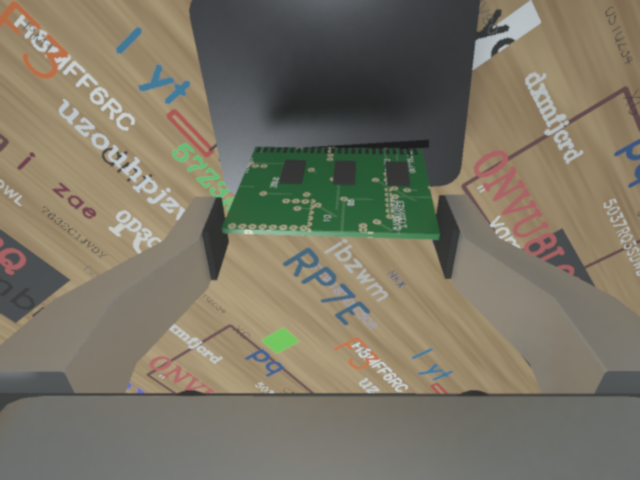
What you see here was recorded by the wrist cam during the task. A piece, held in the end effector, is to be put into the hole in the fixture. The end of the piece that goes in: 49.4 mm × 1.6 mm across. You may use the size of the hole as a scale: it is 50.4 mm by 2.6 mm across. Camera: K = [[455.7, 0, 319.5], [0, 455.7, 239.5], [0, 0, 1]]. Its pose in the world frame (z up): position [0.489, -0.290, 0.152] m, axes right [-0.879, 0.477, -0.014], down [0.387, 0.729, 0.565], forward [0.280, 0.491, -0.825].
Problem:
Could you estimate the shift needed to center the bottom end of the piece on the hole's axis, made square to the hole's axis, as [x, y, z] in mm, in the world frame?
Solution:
[-1.8, 5.0, 0.0]
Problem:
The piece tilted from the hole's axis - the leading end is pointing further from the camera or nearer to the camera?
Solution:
nearer
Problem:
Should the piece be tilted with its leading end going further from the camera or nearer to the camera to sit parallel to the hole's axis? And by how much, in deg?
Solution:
further, 3 degrees
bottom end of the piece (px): (337, 149)
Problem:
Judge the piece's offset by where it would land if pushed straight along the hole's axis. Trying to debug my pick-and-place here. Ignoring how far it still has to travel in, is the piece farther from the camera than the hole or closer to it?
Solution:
Closer
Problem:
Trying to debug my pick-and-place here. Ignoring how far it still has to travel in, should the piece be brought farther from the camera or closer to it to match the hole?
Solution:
Farther
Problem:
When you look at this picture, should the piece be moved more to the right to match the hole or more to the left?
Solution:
right
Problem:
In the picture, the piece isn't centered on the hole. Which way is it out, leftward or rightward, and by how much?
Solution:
Leftward, 3.6 mm
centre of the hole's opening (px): (349, 148)
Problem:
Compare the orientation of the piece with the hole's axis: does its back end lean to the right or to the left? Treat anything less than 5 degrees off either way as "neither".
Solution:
neither
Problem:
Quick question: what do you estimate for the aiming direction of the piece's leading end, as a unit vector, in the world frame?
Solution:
[-0.09, -0.02, -1.00]
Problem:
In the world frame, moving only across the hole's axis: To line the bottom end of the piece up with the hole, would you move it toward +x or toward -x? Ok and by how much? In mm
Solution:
-x, 1.8 mm
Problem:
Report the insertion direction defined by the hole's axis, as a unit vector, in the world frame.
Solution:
[0.00, 0.00, -1.00]
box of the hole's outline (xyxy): [270, 139, 429, 157]
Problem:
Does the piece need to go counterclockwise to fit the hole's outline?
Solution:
Yes
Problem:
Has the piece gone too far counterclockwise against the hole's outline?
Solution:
No
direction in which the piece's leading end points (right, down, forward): [0.08, -0.61, 0.79]
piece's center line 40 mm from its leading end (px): (329, 229)
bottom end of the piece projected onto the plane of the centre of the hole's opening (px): (337, 138)
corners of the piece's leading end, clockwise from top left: (257, 146), (419, 148), (419, 153), (257, 151)
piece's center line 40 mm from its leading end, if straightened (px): (340, 221)
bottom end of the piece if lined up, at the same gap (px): (350, 160)
